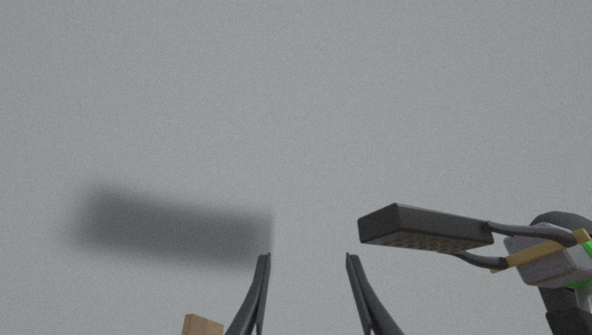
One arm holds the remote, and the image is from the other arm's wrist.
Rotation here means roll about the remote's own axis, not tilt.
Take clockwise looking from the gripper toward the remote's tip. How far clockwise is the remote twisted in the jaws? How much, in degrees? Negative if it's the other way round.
-10
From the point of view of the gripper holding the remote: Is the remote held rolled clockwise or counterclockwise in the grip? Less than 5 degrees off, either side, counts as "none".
counterclockwise
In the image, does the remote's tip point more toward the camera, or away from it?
toward
